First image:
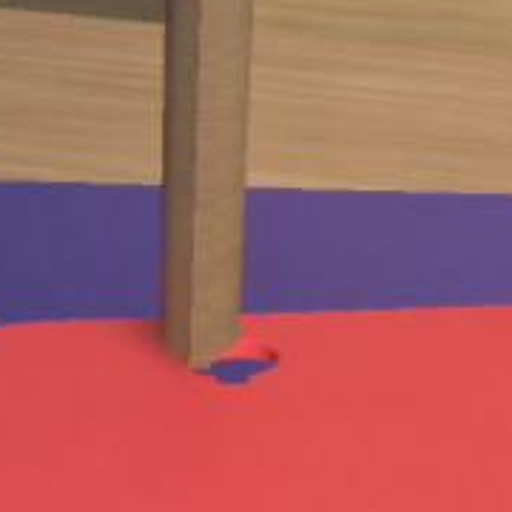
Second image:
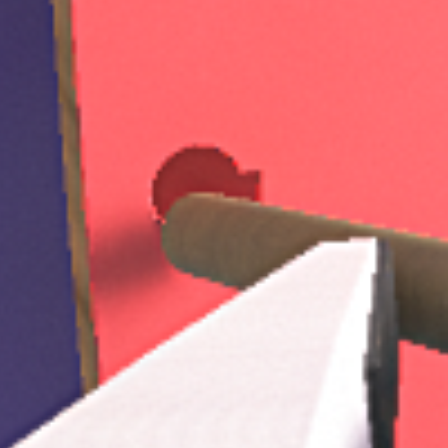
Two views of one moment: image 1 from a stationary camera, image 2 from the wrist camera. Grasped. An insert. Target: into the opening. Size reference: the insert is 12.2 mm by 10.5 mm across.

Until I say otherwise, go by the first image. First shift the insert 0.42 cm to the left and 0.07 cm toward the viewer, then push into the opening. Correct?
No. That move goes the wrong way. Tilt the insert's back end 5 degrees to the left and 19 degrees away from the viewer, pivoting on its leading end. Roll it 4 degrees clockwise, as seen from its back end. Move the insert 0.42 cm to the right and 0.07 cm toward the viewer. Then push it straight in.
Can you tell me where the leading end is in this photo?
(198, 331)
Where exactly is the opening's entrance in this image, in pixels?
(232, 358)
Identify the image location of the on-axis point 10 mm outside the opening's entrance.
(227, 288)
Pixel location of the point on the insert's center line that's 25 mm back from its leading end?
(203, 185)
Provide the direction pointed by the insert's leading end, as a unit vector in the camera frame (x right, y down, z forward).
[-0.09, 0.66, 0.74]
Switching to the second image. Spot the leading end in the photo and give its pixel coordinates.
(200, 234)
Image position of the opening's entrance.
(198, 193)
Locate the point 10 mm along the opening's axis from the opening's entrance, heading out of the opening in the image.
(205, 211)
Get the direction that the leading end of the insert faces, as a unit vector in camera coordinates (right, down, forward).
[-0.50, -0.09, 0.86]
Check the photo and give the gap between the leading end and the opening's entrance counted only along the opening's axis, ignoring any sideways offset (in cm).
0.38 cm
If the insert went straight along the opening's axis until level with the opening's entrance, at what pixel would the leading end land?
(197, 227)
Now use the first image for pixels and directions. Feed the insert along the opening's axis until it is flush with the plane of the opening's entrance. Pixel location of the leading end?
(200, 358)
